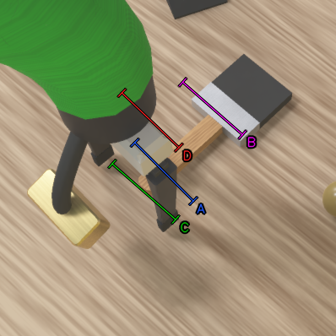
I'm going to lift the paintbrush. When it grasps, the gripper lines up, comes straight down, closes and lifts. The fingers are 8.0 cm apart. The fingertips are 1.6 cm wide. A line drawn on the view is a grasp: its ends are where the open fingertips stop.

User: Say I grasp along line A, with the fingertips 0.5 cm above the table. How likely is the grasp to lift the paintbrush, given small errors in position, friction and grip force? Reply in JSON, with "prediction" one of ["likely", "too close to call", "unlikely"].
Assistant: {"prediction": "likely"}
